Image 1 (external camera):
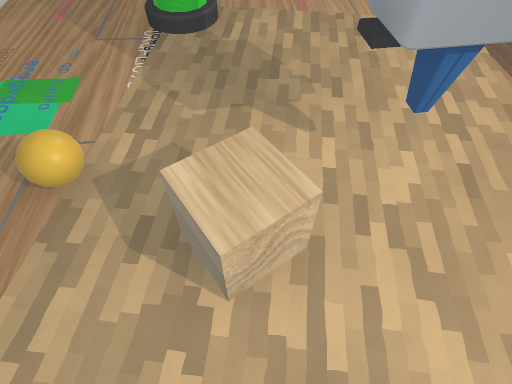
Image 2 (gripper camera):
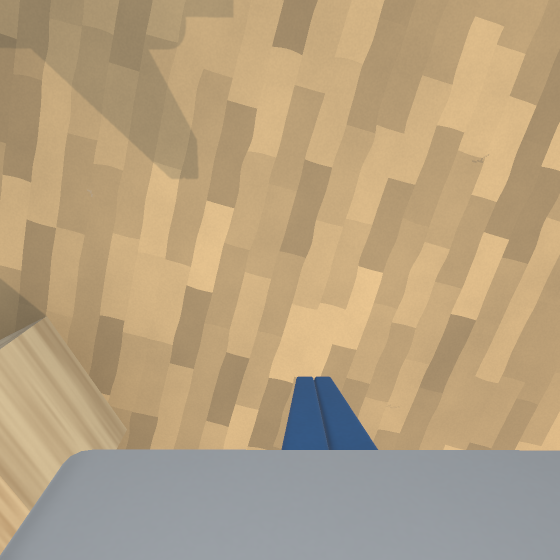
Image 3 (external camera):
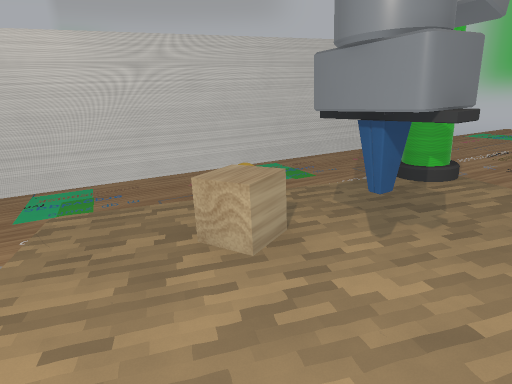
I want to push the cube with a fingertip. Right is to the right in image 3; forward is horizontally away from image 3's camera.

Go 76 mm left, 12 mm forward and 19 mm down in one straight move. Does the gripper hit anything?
No.
